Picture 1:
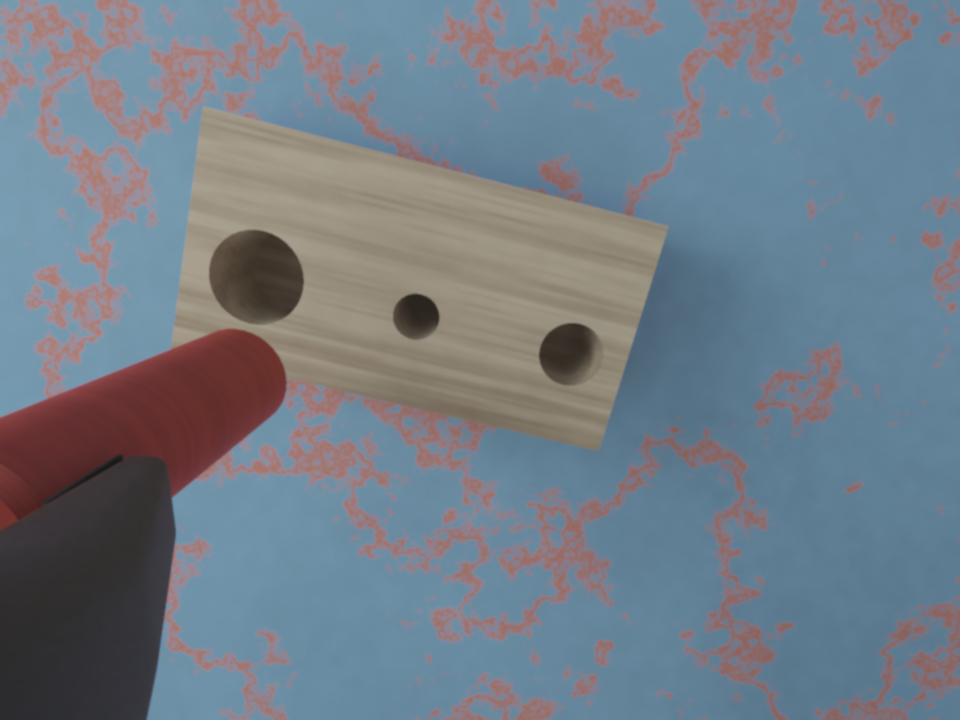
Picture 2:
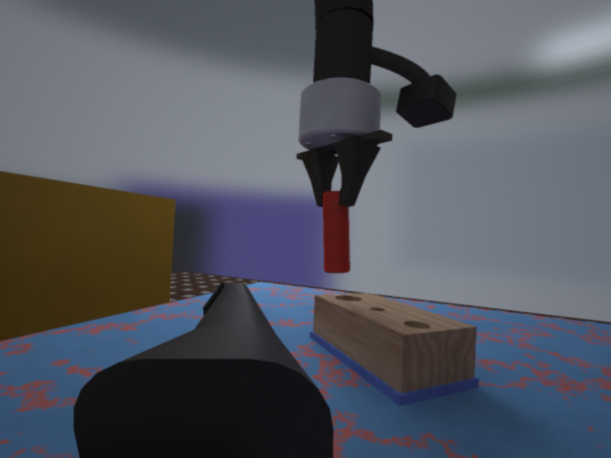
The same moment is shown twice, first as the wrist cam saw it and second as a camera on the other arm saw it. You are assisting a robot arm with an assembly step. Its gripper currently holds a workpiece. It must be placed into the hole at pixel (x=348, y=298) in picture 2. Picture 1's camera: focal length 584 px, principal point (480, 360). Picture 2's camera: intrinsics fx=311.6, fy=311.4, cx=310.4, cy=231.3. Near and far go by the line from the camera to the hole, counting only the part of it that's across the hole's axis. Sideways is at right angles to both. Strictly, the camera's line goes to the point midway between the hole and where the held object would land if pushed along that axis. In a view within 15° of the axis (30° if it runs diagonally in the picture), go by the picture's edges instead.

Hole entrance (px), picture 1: (256, 278)
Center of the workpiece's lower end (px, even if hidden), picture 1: (241, 375)
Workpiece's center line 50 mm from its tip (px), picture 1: (94, 463)
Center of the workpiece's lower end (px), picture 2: (337, 272)
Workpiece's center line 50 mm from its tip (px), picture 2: (335, 218)
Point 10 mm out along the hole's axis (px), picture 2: (349, 287)
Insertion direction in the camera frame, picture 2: [-0.05, 1.00, -0.01]
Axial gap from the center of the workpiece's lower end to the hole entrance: 26.2 mm
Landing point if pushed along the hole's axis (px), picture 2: (335, 301)
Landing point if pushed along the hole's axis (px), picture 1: (277, 352)
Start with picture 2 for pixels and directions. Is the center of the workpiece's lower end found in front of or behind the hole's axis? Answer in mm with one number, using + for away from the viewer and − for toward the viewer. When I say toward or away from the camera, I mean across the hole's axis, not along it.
-18.1
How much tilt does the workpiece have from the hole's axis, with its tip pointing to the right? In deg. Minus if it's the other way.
4
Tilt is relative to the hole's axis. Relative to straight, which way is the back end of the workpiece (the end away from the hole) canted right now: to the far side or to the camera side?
Far side
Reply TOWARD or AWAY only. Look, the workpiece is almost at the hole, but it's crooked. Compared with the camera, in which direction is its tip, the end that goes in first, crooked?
TOWARD
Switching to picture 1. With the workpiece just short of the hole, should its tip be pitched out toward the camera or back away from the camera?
Back away from the camera
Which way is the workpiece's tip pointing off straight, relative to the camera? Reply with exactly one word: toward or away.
toward
